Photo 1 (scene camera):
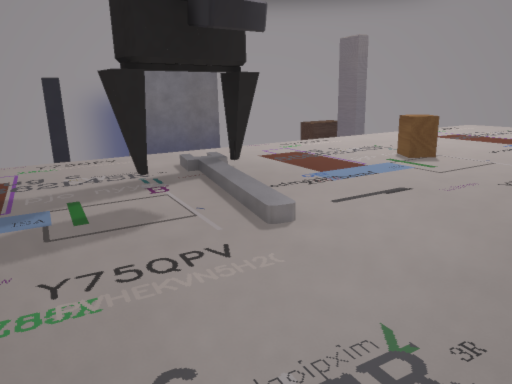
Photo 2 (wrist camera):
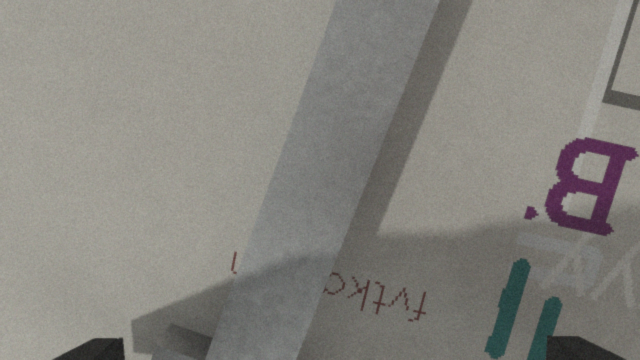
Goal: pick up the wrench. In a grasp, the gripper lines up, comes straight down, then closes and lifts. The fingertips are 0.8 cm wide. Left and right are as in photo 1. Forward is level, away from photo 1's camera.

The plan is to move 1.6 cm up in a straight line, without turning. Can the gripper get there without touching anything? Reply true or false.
true
